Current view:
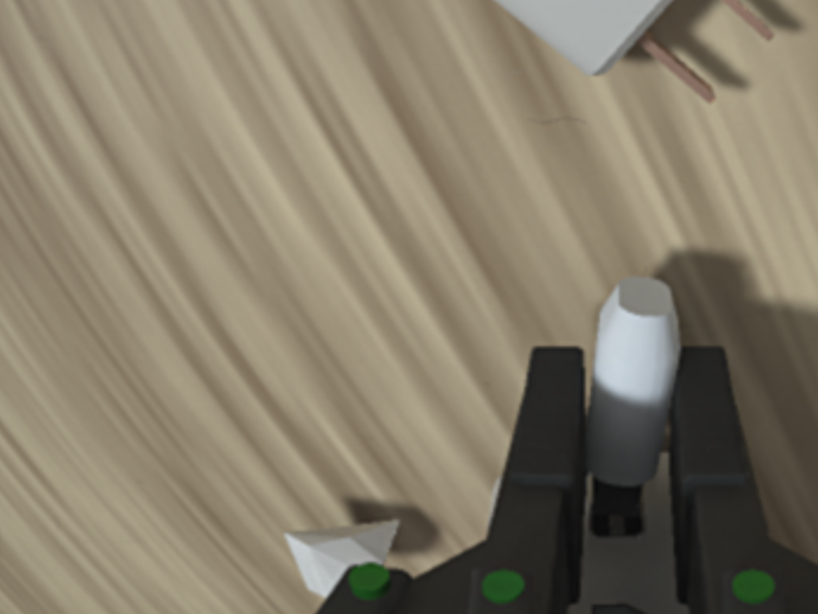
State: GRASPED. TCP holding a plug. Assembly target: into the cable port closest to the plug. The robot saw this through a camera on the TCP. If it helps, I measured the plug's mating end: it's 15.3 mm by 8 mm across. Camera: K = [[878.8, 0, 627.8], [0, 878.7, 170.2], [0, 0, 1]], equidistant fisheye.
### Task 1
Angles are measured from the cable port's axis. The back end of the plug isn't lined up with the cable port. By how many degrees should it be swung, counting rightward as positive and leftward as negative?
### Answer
-7°

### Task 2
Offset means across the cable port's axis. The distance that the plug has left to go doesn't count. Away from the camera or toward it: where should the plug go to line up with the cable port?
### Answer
Toward it

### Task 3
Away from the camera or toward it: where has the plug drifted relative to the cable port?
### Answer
Away from it
